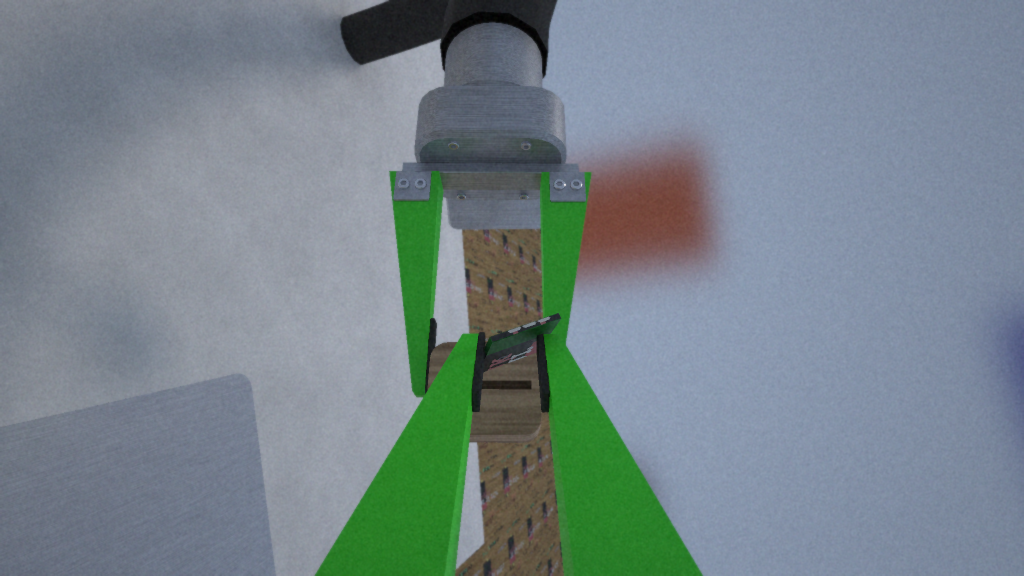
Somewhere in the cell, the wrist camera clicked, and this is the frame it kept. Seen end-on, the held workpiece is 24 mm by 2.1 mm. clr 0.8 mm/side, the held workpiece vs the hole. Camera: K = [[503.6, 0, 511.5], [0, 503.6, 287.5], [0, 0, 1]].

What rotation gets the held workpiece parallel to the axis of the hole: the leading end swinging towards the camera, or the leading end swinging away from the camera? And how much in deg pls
towards, 1°
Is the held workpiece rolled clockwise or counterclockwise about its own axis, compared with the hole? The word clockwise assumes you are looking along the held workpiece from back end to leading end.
counterclockwise
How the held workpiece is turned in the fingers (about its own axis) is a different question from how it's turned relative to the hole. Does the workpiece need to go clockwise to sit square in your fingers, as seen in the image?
Yes
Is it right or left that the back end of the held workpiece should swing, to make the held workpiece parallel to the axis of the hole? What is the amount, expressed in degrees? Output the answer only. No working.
left, 11°
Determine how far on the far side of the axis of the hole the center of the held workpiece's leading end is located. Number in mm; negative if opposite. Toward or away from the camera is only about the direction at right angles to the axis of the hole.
+1.9
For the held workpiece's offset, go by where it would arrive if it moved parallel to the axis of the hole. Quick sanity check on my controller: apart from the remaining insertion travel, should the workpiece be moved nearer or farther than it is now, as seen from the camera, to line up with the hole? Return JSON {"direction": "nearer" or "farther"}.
{"direction": "nearer"}
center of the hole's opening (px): (499, 384)
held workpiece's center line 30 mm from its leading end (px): (525, 329)
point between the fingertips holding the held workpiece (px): (510, 340)
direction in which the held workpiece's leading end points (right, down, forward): [-0.20, 0.45, 0.87]
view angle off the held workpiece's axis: 22°
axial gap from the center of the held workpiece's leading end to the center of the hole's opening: 23.0 mm
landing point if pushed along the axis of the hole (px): (507, 379)
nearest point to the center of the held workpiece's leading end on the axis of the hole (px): (498, 366)
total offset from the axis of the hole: 3.7 mm
